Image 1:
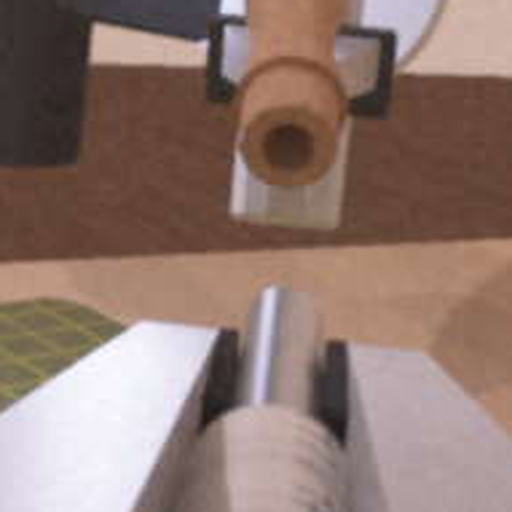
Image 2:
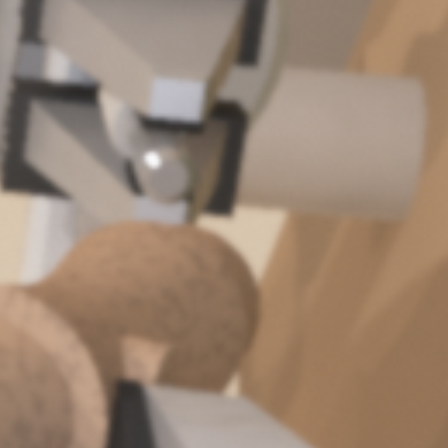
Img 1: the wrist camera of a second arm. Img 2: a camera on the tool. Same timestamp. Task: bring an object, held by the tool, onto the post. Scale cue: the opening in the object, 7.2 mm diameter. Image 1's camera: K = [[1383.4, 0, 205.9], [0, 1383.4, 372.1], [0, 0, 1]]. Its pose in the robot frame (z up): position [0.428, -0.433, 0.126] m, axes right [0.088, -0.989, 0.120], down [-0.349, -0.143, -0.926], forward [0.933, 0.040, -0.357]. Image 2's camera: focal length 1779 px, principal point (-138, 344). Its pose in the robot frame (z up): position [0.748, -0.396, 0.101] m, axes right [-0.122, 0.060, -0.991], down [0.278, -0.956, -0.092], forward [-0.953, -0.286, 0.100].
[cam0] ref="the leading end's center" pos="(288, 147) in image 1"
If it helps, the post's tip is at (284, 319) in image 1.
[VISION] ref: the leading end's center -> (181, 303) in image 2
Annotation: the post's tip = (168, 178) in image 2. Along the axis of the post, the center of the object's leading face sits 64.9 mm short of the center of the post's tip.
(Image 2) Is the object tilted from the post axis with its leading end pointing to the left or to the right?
right
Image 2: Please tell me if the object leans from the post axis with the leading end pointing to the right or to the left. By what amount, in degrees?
right, 21.5 deg
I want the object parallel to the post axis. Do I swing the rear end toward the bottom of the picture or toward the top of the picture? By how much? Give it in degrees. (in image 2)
down, 4.5 deg
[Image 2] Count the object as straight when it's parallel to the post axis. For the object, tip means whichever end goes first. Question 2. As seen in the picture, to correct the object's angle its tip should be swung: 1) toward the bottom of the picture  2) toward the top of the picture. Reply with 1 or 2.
2
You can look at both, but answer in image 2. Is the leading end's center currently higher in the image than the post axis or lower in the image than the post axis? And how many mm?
higher, 2.4 mm
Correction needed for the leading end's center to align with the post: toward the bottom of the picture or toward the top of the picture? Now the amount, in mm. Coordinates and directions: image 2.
down, 2.4 mm
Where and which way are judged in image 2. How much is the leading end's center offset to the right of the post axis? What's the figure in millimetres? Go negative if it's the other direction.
-4.1
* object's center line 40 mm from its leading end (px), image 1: (294, 10)
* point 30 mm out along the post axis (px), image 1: (293, 242)
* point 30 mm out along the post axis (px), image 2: (192, 236)
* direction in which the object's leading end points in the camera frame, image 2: [0.45, -0.18, 0.88]
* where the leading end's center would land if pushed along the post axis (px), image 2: (133, 157)
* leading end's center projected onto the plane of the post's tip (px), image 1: (267, 269)
